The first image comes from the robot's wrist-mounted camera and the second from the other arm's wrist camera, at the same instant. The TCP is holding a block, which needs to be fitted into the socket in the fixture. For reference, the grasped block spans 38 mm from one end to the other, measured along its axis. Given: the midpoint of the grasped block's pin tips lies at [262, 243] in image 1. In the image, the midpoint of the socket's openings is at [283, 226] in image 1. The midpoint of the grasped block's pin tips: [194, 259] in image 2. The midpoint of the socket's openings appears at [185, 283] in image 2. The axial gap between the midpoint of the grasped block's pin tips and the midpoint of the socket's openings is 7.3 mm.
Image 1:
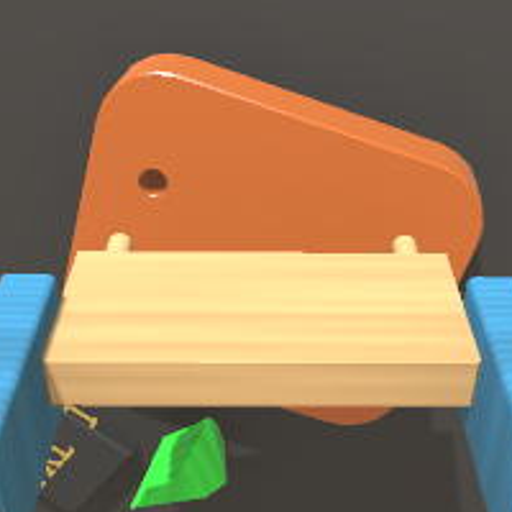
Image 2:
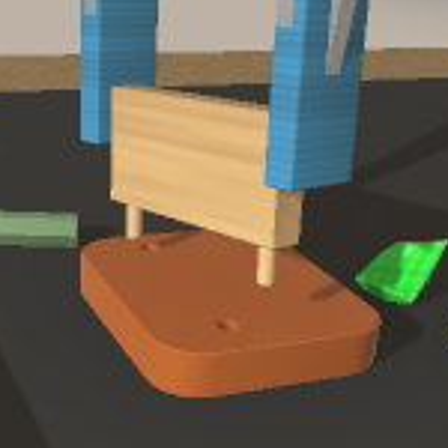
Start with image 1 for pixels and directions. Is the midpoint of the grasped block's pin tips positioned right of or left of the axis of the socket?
Left

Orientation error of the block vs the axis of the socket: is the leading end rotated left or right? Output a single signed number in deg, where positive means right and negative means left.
-6.6

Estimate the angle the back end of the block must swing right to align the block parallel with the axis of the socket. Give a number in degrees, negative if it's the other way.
-6.6

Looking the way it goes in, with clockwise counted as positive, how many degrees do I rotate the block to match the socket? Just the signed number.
+16.5
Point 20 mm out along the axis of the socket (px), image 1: [271, 282]
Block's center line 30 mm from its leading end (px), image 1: [262, 349]
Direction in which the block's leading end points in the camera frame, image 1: [-0.01, -0.60, 0.80]
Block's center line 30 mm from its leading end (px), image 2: [200, 133]
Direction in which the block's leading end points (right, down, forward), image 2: [-0.02, 0.93, 0.36]
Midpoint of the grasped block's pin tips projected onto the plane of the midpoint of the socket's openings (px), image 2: [192, 287]
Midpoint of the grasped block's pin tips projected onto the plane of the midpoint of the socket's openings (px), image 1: [267, 224]
